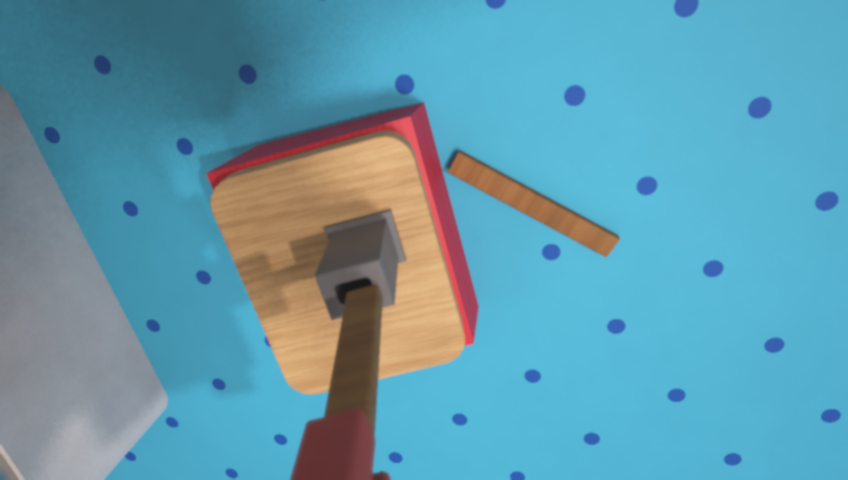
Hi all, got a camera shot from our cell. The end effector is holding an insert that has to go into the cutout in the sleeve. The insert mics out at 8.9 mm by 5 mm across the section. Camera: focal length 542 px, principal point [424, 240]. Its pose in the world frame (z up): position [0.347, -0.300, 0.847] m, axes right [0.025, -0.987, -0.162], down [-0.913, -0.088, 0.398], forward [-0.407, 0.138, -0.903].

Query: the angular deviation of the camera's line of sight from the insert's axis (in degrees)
29.2°
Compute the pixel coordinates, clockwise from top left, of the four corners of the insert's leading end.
[345, 292], [378, 283], [383, 299], [351, 308]
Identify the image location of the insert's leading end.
[364, 296]
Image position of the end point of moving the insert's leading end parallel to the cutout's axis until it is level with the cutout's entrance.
[364, 295]
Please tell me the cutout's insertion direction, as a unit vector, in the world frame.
[-0.05, 0.17, -0.98]
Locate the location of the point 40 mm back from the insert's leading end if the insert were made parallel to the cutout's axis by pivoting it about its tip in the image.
[346, 389]
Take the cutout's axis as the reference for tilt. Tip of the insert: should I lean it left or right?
Right.
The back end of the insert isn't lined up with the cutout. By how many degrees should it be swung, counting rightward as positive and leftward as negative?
-2.2°
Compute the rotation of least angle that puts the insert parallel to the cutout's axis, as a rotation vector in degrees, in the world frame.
[-2, 2, 0]
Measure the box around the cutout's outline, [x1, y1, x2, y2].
[334, 277, 374, 304]
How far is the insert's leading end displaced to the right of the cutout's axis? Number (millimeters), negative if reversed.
2.9
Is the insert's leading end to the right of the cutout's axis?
Yes
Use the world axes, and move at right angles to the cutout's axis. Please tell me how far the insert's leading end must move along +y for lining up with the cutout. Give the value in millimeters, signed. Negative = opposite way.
2.6
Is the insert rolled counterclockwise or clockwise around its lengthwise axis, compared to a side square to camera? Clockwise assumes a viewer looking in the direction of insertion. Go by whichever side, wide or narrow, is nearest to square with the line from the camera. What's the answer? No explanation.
Counterclockwise
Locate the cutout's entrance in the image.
[354, 291]
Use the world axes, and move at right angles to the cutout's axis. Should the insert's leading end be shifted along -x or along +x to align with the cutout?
+x
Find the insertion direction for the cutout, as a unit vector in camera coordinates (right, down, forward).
[-0.01, -0.36, 0.93]
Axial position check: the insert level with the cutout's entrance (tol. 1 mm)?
Yes
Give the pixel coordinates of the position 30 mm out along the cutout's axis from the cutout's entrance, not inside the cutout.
[339, 354]
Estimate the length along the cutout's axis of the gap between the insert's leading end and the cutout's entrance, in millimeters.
0.3 mm
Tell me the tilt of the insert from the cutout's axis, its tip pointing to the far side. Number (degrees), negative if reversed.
-1.7
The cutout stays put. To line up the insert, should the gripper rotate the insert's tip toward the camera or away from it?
Rotate the tip 1.7° away from the camera.
